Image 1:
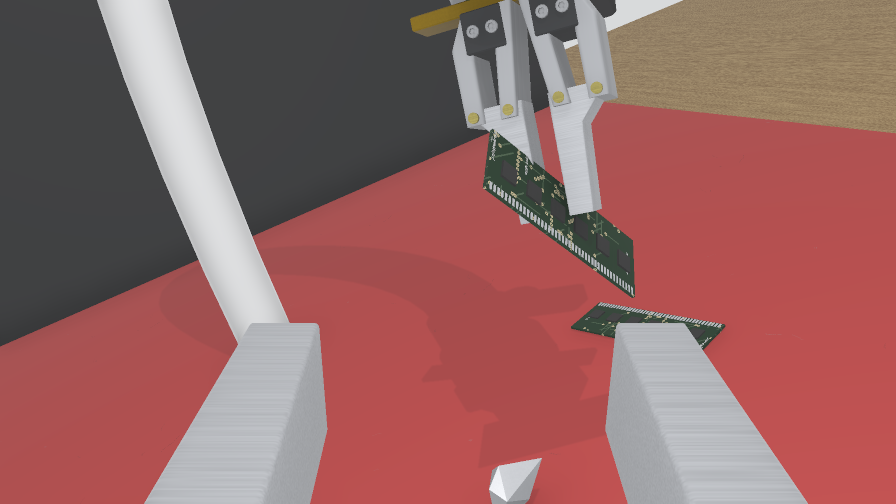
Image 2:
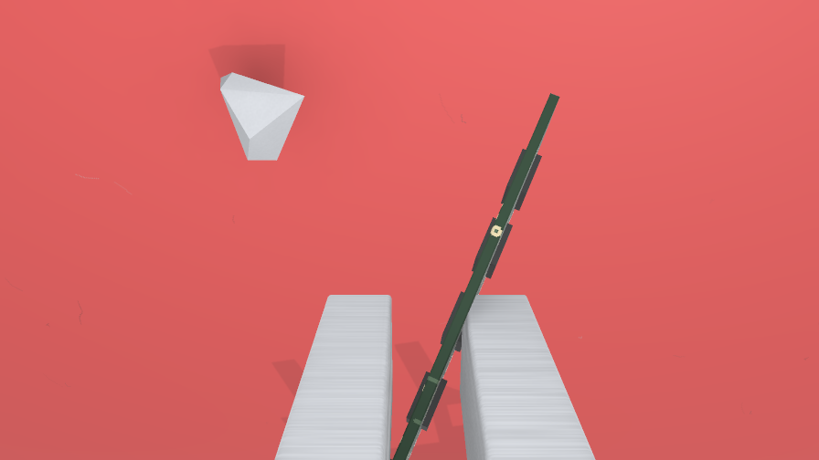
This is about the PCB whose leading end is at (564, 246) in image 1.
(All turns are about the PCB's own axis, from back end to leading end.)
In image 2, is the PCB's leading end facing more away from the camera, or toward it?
Away
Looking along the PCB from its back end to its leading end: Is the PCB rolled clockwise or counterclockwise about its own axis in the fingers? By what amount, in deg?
24° clockwise
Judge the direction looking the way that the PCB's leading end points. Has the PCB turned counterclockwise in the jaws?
No
